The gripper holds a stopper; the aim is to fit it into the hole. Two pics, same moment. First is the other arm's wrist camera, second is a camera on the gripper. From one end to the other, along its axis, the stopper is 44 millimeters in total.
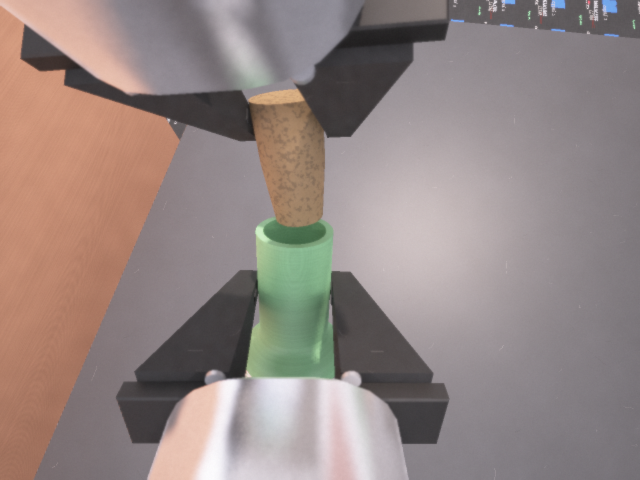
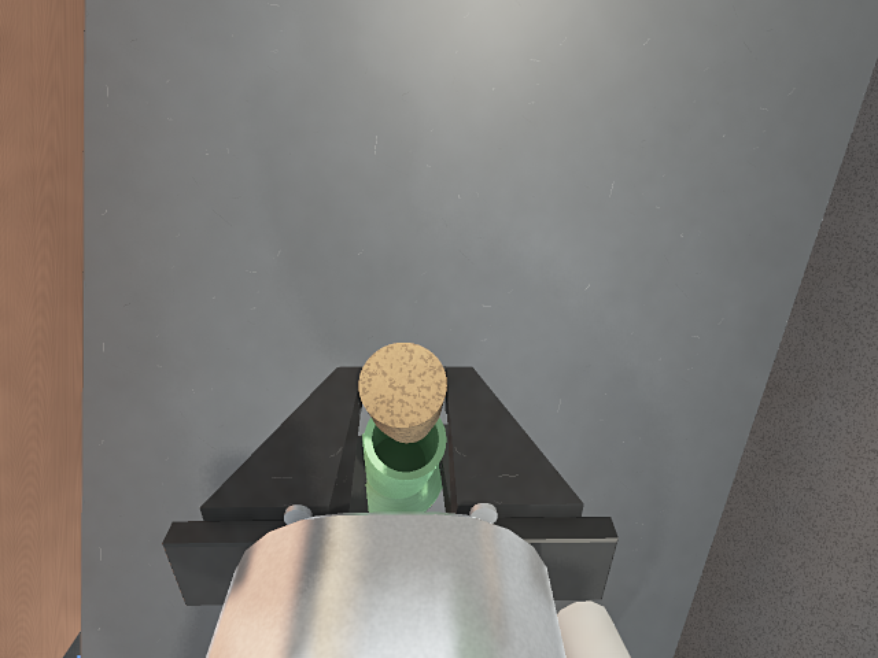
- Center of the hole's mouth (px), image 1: (294, 229)
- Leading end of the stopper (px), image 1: (299, 215)
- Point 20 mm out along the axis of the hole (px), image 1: (295, 178)
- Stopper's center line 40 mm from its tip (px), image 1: (286, 108)
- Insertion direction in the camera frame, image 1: [-0.03, 0.89, 0.46]
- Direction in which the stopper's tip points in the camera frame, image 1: [0.08, 0.86, 0.50]
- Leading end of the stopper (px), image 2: (407, 417)
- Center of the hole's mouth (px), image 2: (405, 438)
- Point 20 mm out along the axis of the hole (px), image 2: (410, 423)
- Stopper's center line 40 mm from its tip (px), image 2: (403, 387)
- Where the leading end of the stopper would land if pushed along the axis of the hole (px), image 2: (407, 419)
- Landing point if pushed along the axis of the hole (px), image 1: (299, 222)
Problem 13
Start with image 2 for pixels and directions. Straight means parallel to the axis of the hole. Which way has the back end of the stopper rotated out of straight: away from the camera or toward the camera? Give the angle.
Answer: Toward the camera, 5°
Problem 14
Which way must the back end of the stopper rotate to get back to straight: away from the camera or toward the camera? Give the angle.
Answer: Away from the camera, 5°
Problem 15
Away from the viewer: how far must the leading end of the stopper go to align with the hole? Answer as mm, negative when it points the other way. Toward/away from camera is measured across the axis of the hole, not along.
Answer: -7
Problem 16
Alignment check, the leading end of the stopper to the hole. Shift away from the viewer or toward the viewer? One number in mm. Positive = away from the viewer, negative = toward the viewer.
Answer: -7
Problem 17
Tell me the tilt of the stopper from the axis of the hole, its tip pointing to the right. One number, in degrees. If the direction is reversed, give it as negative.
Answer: +5
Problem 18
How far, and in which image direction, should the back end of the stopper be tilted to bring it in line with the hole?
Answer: 5° to the right
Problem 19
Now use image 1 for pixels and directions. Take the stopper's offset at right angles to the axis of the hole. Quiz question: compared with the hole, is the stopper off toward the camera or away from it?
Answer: Away from it
